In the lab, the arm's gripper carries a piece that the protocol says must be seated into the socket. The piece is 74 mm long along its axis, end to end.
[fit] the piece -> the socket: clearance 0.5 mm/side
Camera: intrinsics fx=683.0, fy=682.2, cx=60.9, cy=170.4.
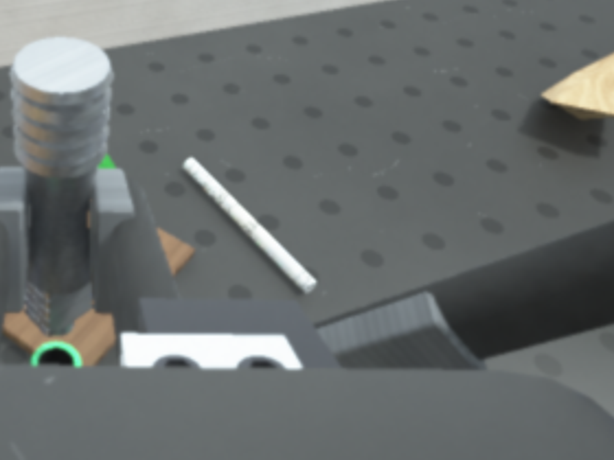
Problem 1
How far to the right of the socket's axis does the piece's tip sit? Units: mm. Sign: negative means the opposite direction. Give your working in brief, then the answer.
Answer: Bottom at [58, 323], socket at [56, 362]
Gap along the axis ≈ 9.3 mm
Pushed straight in, it lands at [58, 345]
Its miss has a component of 2.1 px right
Scale that way ≈ 4.11 px/mm
Offset = 2.1 / 4.11 = 0.5 mm
So: 0.5

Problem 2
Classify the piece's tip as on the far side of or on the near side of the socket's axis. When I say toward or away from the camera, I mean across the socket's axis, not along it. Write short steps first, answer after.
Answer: Bottom at [58, 323], socket at [56, 362]
Gap along the axis ≈ 9.3 mm
Pushed straight in, it lands at [58, 345]
Its miss has a component of 17.9 px to the far side
Scale that way ≈ 3.62 px/mm
Offset = 17.9 / 3.62 = 4.9 mm
So: far side

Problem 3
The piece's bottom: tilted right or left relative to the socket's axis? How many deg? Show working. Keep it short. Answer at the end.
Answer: Bottom at [58, 323]
50 mm back along its center line: [60, 170]
If it were straight, that would be at [59, 170]
The difference has a component of 0.5 px right
At about 5.37 px/mm, that's 0.5 / 5.37 = 0.1 mm
Its rear end leans asin(0.1 / 50) = 0° that way
So: 0°
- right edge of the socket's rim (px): [74, 363]
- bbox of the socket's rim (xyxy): [38, 347, 74, 379]
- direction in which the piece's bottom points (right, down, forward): [-0.01, 0.72, 0.69]
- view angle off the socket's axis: 31°
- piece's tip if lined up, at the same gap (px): [56, 341]
